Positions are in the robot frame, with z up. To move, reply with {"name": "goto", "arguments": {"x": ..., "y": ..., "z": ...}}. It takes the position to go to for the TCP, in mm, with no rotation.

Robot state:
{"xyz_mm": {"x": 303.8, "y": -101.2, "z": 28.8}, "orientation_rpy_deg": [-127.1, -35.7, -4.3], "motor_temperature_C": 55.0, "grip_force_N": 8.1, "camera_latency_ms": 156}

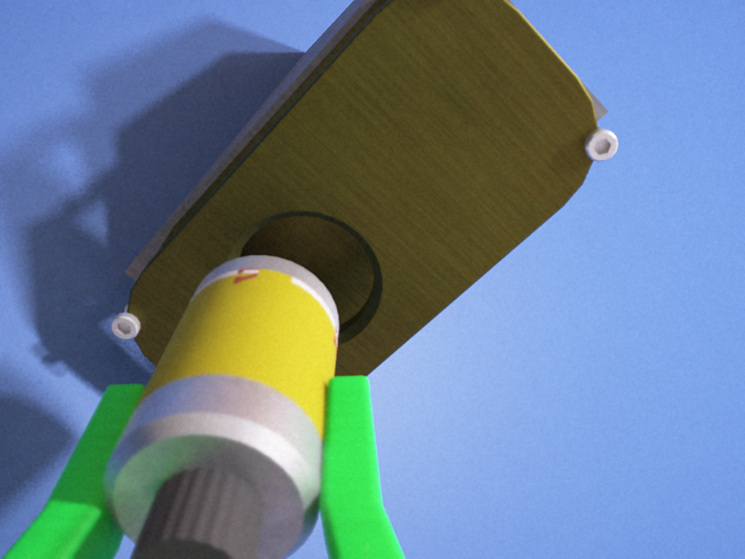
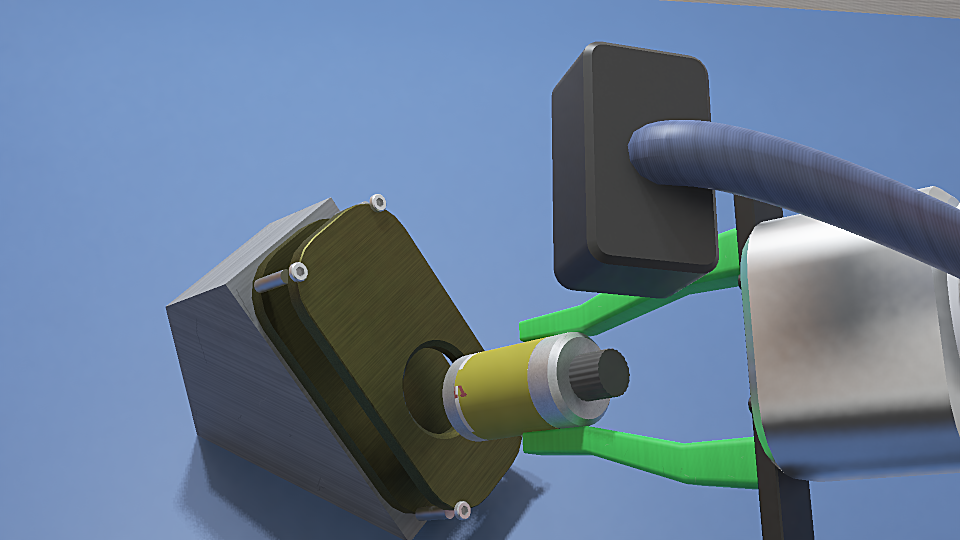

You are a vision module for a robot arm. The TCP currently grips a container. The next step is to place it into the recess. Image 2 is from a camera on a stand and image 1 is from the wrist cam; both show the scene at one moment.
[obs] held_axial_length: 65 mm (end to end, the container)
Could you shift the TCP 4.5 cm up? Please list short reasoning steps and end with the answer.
Now at {"x": 303.8, "y": -101.2, "z": 28.8}
Move by {"x": 0.0, "y": 0.0, "z": 45.0}
x: 303.8 + 0.0 = 303.8
y: -101.2 + 0.0 = -101.2
z: 28.8 + 45.0 = 73.8
Answer: {"name": "goto", "arguments": {"x": 303.8, "y": -101.2, "z": 73.8}}
